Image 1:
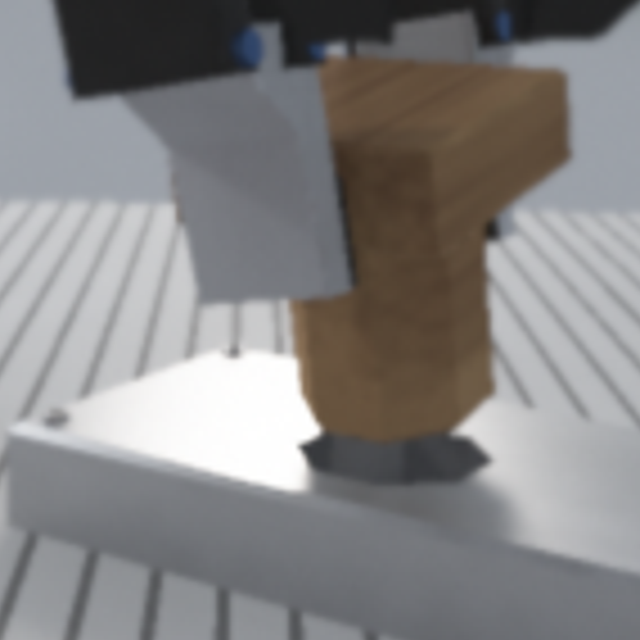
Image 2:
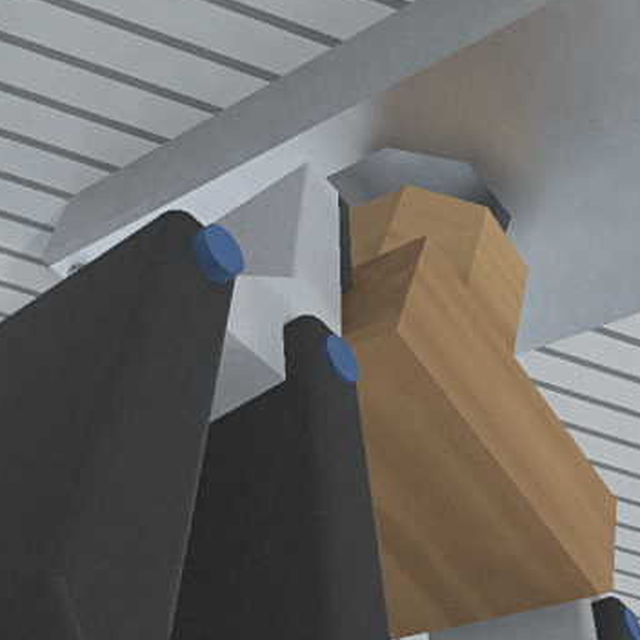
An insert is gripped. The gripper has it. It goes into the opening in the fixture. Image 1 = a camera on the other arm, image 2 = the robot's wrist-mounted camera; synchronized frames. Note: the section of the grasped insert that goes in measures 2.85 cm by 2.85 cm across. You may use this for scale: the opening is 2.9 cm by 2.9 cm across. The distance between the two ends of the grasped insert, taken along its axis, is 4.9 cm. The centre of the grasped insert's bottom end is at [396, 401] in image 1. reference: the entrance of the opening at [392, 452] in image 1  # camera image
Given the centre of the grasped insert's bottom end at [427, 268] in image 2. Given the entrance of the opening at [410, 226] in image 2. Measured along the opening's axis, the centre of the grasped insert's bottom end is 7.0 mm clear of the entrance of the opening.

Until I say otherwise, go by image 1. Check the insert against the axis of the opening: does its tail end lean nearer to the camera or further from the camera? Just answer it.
Nearer
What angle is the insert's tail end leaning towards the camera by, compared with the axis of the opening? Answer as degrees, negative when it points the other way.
10
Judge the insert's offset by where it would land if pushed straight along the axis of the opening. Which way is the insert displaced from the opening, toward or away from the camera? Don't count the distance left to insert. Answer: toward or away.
away
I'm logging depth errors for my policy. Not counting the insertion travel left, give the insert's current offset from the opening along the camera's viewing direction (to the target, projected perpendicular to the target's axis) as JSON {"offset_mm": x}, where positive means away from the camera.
{"offset_mm": 4}
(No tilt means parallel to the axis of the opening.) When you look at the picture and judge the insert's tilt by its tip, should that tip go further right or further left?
The tip should go further left.
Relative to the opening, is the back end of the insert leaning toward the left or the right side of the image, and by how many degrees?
Toward the left side, 6 degrees
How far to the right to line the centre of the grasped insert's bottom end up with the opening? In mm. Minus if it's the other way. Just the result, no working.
0
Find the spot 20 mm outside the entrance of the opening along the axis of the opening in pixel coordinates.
[397, 323]
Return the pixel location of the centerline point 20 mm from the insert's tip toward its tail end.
[386, 279]
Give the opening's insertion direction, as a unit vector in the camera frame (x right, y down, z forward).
[-0.02, 0.99, 0.12]
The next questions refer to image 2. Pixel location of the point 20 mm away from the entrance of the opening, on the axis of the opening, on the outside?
[396, 324]
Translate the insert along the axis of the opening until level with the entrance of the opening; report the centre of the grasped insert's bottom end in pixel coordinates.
[430, 236]
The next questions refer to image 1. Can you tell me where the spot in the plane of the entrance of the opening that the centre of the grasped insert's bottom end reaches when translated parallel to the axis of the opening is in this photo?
[394, 444]
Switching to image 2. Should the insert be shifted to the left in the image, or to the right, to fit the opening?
It should be shifted to the left.
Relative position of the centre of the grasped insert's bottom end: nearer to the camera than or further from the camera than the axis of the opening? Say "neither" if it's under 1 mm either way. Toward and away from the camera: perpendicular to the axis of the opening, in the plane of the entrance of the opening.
Further
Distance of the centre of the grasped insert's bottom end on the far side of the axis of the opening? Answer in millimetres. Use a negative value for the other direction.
2
